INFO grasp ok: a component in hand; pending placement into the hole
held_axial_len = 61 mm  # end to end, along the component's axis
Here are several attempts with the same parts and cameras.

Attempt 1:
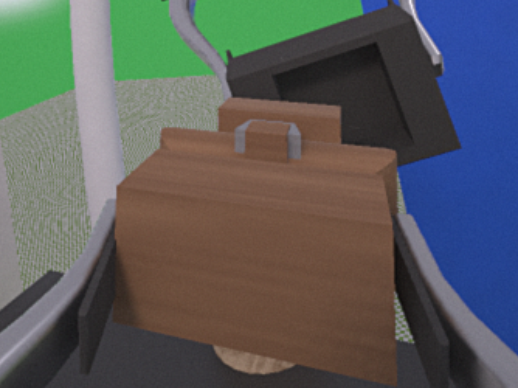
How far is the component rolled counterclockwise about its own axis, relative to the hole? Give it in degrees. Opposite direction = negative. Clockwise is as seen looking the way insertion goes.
-19
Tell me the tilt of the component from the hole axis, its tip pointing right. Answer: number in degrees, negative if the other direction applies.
7
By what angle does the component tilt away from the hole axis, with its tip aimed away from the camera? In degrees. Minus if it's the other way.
11
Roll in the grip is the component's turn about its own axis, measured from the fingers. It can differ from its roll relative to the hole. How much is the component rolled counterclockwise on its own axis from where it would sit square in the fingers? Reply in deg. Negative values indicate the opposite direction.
-1
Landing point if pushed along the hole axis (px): [280, 133]

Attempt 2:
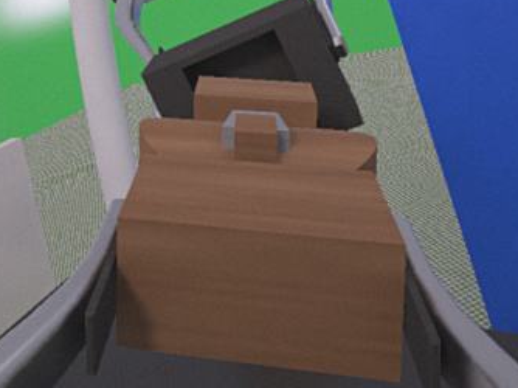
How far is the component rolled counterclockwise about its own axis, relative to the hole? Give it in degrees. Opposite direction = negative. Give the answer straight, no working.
-27
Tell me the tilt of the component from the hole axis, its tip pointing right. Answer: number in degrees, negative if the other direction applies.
-3
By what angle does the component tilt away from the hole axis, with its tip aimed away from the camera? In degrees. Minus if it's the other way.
1
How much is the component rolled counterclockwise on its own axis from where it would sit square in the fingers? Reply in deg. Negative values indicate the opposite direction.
-2
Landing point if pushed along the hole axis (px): [255, 103]
